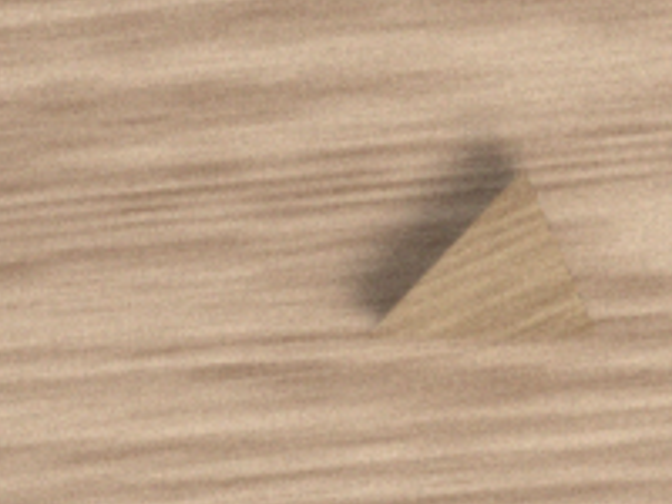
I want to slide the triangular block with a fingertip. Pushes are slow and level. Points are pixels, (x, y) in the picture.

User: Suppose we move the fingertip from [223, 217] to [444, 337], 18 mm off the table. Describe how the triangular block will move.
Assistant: It slides, and turns counterclockwise by about 50° (seen from above).
